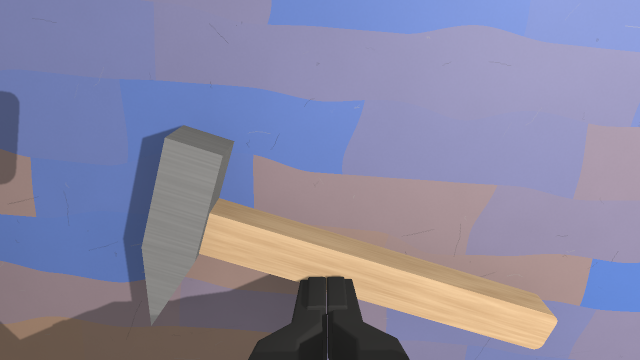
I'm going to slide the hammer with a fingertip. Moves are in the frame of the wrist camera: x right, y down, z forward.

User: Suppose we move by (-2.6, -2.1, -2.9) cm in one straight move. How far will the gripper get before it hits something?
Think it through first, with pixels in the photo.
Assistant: Path of the gripper's tip: (326, 301) to (251, 266)
Height above the table: 1.6 cm to 3.7 cm
Nothing is in the way.
Answer: All the way
